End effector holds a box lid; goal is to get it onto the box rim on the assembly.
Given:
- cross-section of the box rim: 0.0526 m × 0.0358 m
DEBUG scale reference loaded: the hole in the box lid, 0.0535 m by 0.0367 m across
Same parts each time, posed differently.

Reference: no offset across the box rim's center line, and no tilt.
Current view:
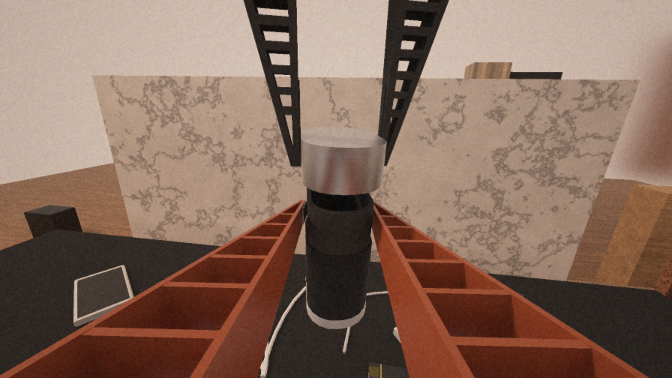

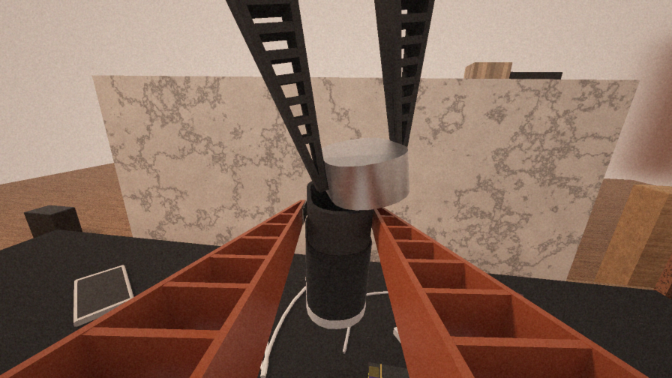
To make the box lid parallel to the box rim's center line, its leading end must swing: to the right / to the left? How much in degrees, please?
left, 11 degrees
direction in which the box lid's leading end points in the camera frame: [0.15, 0.91, 0.38]
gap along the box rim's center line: 4 mm

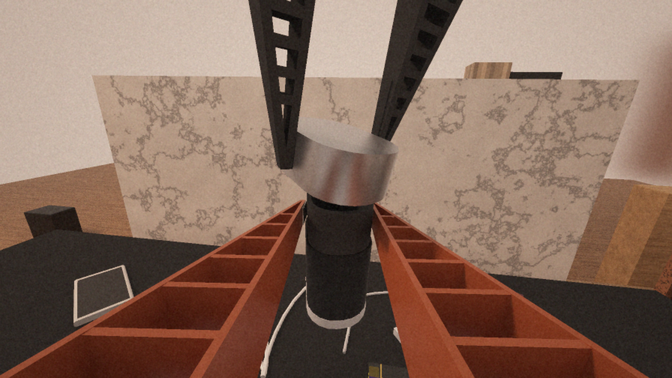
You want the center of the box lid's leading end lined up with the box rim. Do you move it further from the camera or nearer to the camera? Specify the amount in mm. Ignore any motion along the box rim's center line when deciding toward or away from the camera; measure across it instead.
further, 16 mm
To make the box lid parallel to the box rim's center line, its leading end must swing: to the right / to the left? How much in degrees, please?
right, 8 degrees
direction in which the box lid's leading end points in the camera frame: [-0.18, 0.89, 0.42]
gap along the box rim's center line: 16 mm

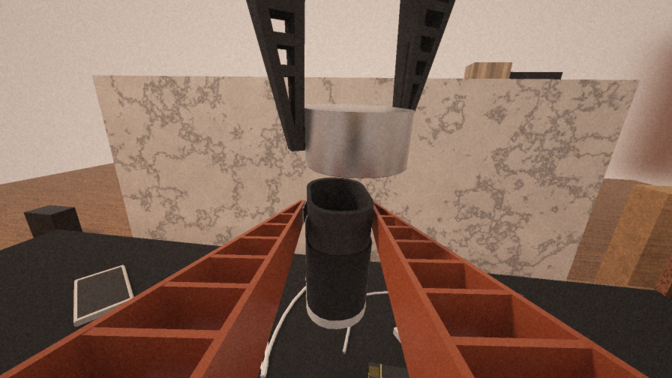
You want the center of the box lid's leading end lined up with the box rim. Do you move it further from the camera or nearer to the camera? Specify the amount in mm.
further, 21 mm
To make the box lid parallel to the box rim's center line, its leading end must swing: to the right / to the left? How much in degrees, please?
left, 1 degree
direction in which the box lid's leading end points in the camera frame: [-0.02, 0.93, 0.37]
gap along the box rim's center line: 27 mm

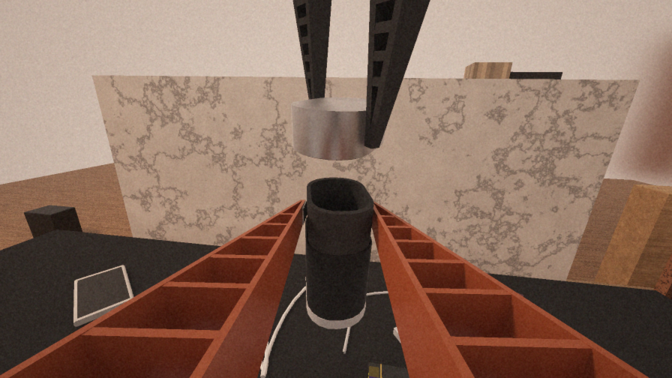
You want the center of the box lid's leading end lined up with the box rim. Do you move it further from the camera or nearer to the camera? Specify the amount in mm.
nearer, 7 mm
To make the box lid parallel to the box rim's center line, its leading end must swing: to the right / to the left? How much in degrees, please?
0 degrees
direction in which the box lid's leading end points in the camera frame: [-0.04, 0.90, 0.44]
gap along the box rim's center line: 27 mm

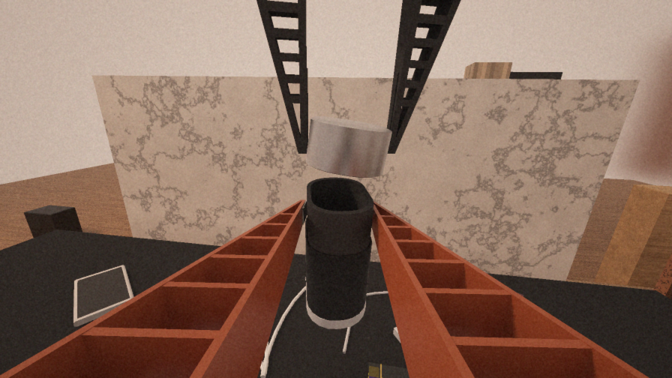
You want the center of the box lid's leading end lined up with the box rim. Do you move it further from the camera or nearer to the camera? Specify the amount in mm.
nearer, 6 mm
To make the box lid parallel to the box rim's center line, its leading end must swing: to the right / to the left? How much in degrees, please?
right, 7 degrees
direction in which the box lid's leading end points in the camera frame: [-0.15, 0.93, 0.33]
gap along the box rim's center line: 17 mm

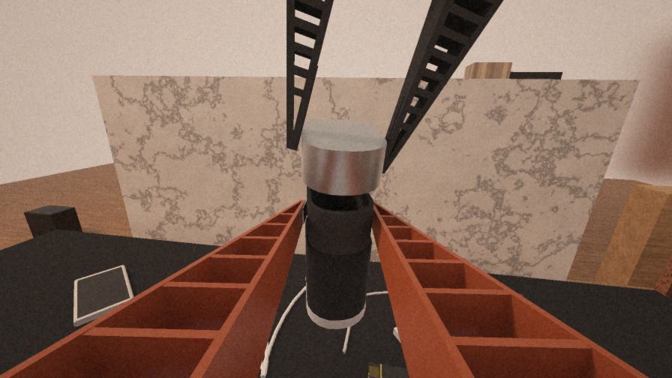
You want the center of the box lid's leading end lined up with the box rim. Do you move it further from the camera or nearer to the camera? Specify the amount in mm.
nearer, 2 mm
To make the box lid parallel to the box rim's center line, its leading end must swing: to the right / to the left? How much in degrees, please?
right, 1 degree
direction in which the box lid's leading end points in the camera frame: [-0.06, 0.88, 0.48]
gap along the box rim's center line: 13 mm

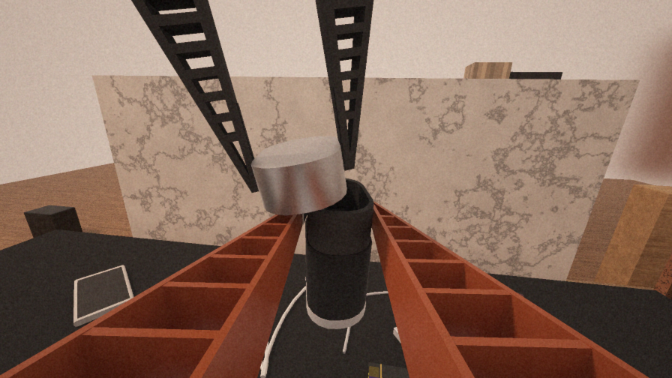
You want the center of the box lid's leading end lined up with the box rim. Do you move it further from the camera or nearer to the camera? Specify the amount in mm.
further, 7 mm
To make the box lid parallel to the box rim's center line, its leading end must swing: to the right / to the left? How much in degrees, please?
left, 11 degrees
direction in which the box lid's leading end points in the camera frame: [0.15, 0.91, 0.38]
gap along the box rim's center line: 5 mm
